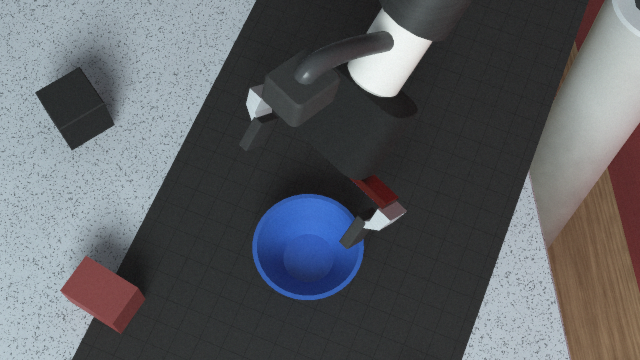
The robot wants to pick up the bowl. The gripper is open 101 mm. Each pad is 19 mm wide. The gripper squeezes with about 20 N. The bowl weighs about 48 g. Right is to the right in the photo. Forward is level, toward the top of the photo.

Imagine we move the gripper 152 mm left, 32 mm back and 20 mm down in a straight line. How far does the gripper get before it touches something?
All the way
